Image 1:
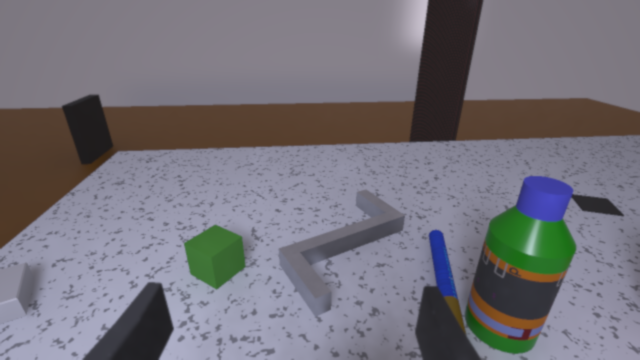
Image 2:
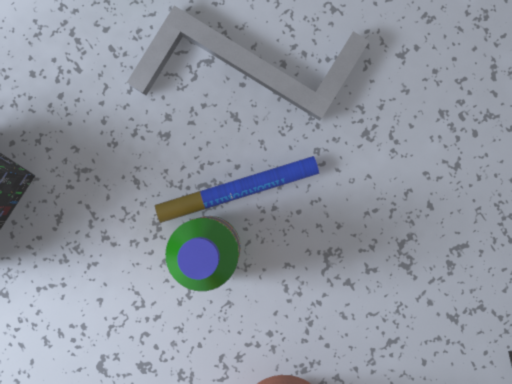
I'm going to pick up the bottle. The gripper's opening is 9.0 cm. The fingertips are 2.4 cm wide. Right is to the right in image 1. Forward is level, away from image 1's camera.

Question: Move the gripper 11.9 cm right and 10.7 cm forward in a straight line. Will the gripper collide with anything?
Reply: Yes.
